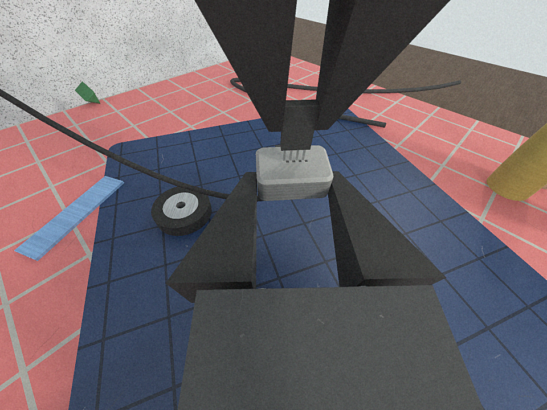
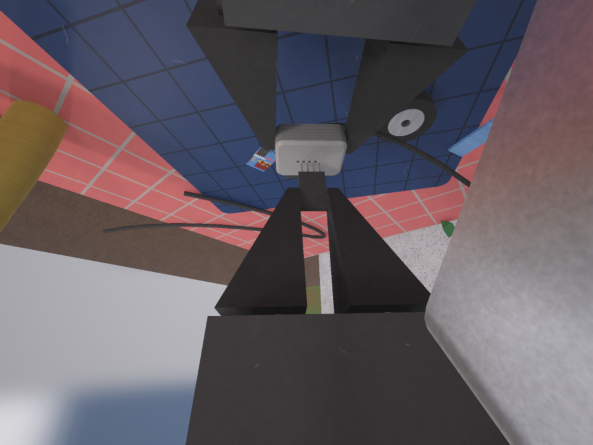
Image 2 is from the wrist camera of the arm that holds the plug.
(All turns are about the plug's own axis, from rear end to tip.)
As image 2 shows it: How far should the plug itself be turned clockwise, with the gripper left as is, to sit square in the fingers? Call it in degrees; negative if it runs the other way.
0
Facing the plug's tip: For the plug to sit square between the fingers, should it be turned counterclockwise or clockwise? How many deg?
0°
